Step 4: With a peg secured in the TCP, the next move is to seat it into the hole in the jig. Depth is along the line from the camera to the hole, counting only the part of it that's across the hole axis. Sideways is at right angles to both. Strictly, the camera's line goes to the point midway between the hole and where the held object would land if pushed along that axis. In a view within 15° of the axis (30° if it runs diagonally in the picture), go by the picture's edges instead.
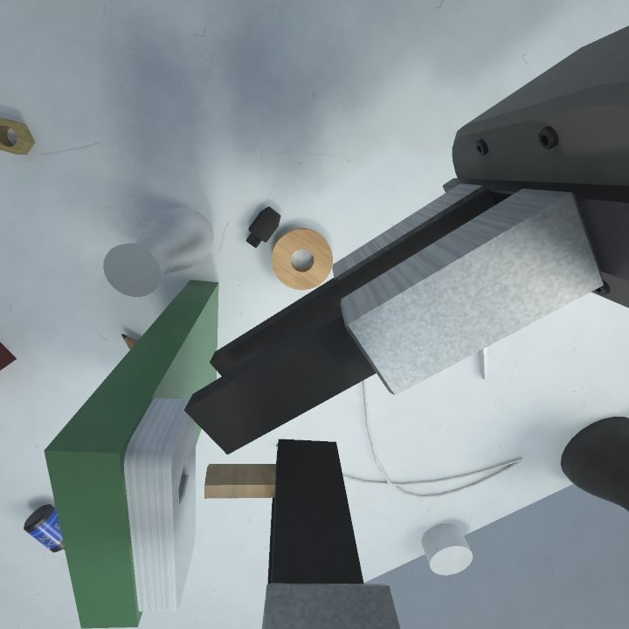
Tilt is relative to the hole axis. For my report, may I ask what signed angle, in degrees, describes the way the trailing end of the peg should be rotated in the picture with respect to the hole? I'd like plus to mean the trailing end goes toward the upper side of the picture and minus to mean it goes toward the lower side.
-1.7°
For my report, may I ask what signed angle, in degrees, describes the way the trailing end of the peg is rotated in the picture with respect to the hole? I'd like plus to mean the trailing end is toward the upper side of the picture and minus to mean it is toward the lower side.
+1.7°
